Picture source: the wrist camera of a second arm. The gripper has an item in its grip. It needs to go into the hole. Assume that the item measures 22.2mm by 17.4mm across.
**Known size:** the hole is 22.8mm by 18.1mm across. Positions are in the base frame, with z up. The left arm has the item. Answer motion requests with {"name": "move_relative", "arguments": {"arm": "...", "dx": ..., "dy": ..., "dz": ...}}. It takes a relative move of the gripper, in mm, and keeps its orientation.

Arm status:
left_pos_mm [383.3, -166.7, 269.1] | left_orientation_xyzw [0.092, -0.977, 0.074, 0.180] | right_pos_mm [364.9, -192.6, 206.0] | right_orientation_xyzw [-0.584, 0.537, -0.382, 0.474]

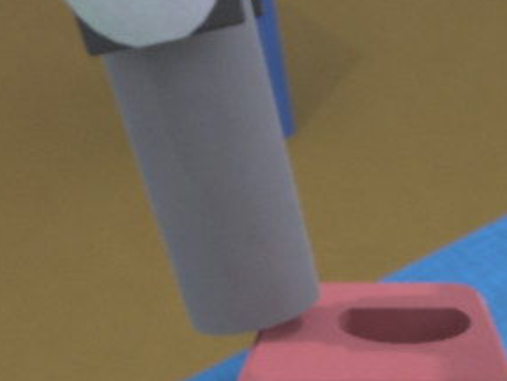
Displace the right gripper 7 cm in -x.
{"name": "move_relative", "arguments": {"arm": "right", "dx": -70.0, "dy": 0.0, "dz": 0.0}}
